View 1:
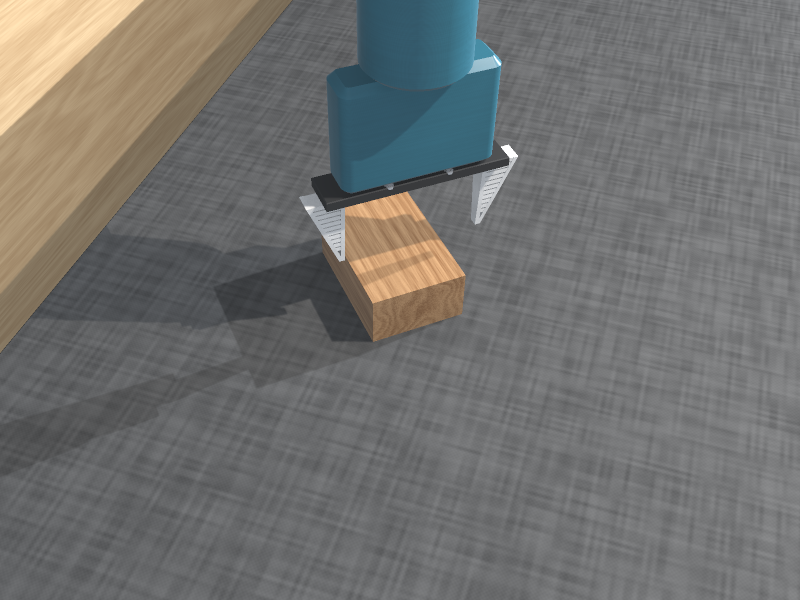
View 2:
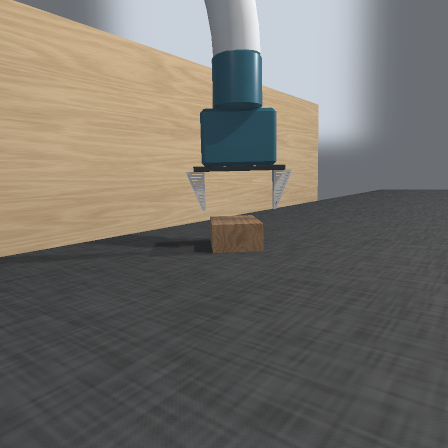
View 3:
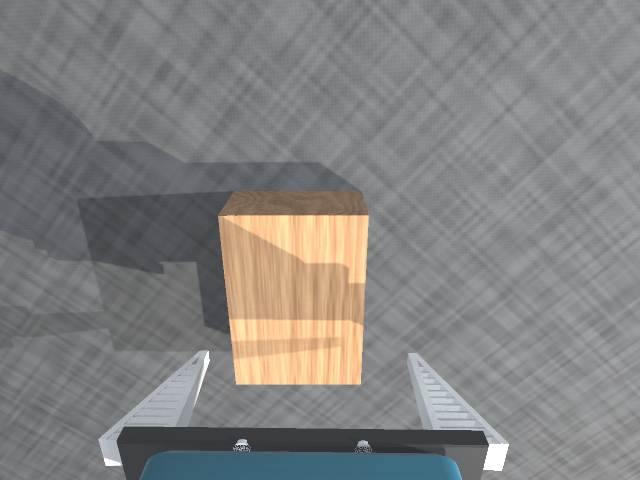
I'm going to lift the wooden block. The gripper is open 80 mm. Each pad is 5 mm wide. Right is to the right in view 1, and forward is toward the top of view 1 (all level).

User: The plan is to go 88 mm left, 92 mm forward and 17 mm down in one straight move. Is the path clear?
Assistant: Yes
